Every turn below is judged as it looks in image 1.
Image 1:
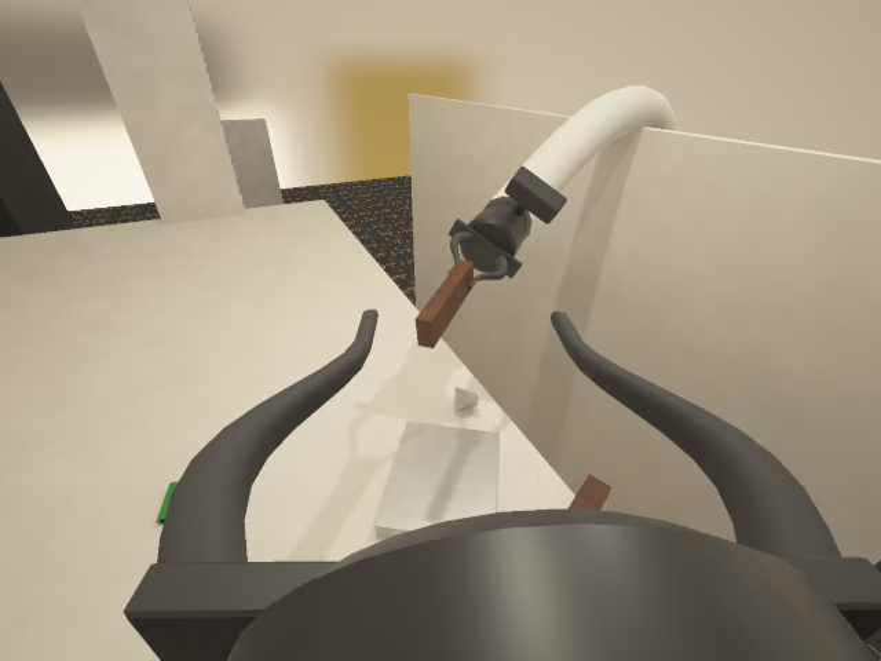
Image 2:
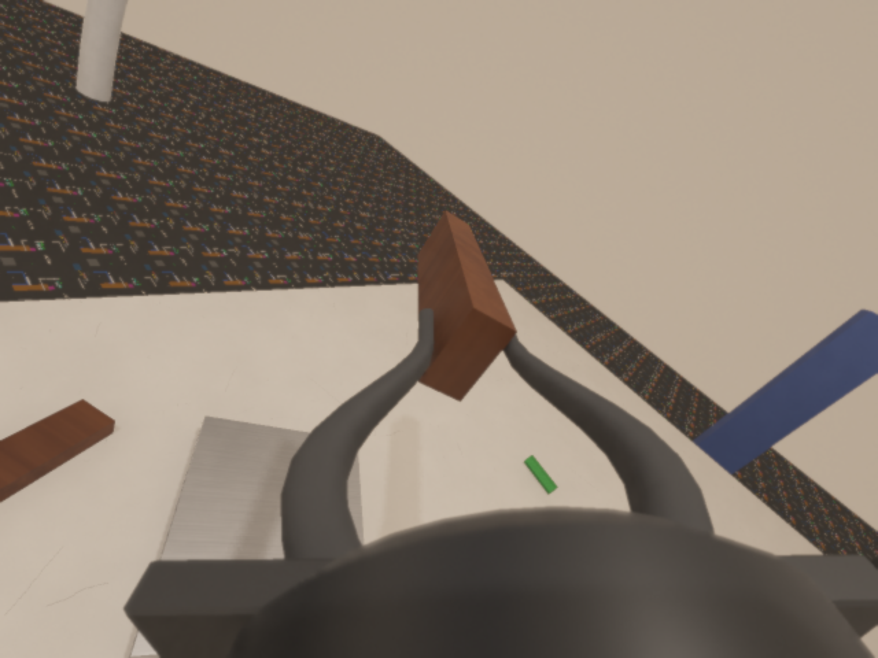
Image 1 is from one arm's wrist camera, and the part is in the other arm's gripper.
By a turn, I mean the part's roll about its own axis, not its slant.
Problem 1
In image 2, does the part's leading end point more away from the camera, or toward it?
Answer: away

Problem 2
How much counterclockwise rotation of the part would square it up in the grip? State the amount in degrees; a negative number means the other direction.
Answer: -31
